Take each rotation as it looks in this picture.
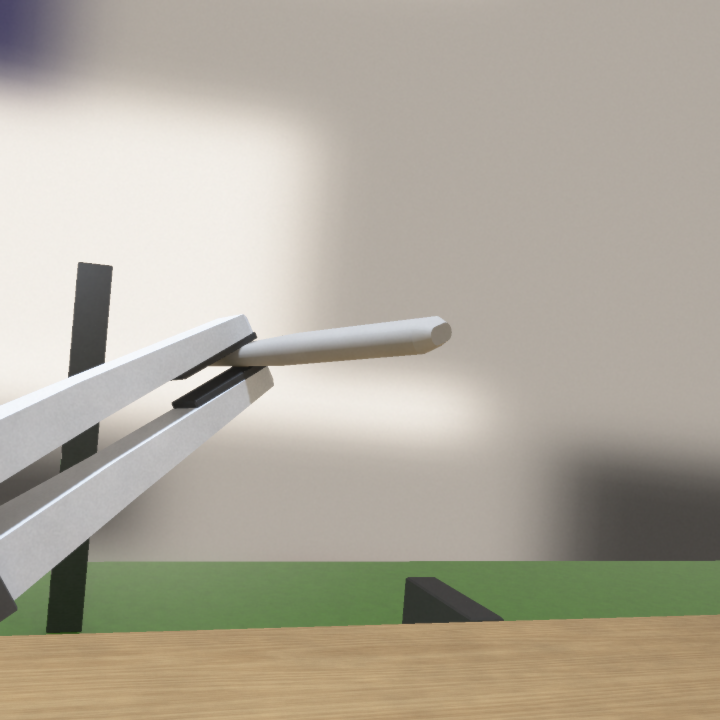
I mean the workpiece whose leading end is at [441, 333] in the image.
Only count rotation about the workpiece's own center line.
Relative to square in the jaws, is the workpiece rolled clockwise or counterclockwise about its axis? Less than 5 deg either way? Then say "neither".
clockwise
